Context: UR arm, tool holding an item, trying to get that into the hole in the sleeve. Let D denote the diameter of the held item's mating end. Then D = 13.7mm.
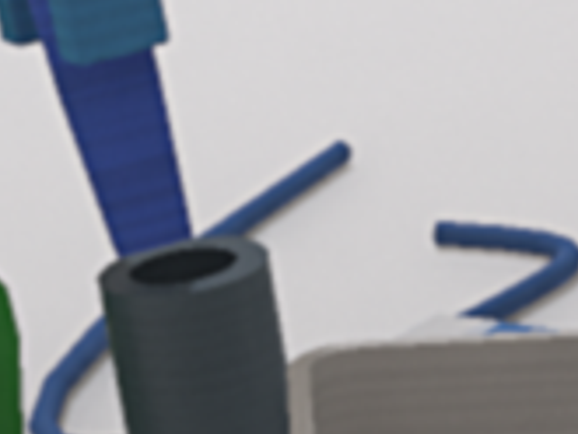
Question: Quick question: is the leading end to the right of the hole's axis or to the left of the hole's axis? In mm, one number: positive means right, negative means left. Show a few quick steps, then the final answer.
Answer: Leading end at (155, 247), hole at (183, 265)
Gap along the axis ≈ 3.3 mm
Pushed straight in, it lands at (159, 270)
Its miss has a component of 24.0 px left
Scale that way ≈ 7.69 px/mm
Offset = 24.0 / 7.69 = 3.1 mm
Final answer: -3.1

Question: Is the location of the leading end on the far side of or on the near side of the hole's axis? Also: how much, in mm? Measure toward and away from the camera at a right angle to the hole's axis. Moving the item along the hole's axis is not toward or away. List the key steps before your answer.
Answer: Leading end at (155, 247), hole at (183, 265)
Gap along the axis ≈ 3.3 mm
Pushed straight in, it lands at (159, 270)
Its miss has a component of 0.5 px to the near side
Scale that way ≈ 2.37 px/mm
Offset = 0.5 / 2.37 = 0.2 mm
Final answer: 0.2 mm to the near side

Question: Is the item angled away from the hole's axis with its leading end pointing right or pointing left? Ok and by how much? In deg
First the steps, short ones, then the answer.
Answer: Leading end at (155, 247)
20 mm back along its center line: (113, 99)
If it were straight, that would be at (129, 102)
The difference has a component of 15.1 px left
At about 7.77 px/mm, that's 15.1 / 7.77 = 1.9 mm
Its rear end leans asin(1.9 / 20) = 5° that way, so its leading end points right
Final answer: 5° right

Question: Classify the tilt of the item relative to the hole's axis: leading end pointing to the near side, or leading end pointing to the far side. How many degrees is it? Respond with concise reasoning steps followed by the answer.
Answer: If it were straight, the item would be seen about 72° from end-on
It's seen about 88° from end-on
Its rear end leans 88 - 72 = 16° to the far side, so its leading end points to the near side
Final answer: 16° to the near side
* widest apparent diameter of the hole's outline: 110 px
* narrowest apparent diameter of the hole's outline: 34 px
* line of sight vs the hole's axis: 72°
